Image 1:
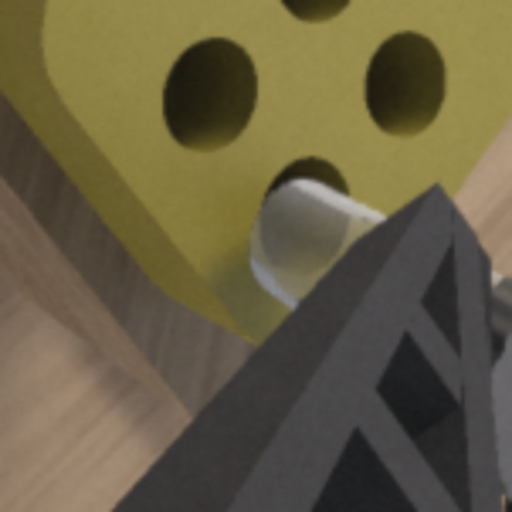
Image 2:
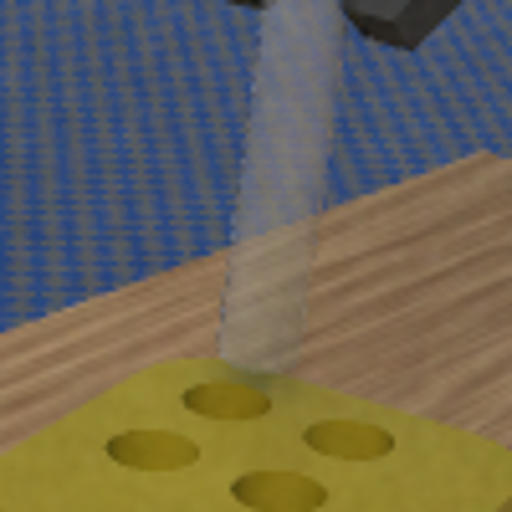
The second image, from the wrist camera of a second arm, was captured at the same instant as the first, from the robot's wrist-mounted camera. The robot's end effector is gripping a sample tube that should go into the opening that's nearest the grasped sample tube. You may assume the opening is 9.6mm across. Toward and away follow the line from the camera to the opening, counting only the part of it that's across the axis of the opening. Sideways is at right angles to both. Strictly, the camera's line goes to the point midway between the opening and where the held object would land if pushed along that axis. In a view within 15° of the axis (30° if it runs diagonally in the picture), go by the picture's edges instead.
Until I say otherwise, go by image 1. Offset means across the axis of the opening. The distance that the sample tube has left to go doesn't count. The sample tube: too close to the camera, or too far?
Too close
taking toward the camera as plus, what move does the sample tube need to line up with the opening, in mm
-3 mm
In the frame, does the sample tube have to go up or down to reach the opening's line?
It has to go up in the frame.
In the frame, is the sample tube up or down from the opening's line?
It's down from the line in the frame.
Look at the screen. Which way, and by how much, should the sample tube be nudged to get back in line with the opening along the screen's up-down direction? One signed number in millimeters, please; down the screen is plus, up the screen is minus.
-2 mm
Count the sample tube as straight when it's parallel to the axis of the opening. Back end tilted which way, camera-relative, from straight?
Toward the camera.
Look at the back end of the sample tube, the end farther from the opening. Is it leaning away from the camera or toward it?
Toward it
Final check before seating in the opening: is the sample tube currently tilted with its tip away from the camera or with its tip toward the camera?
It is tilted with its tip 3° away from the camera.
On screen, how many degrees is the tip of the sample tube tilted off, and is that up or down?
4°, up
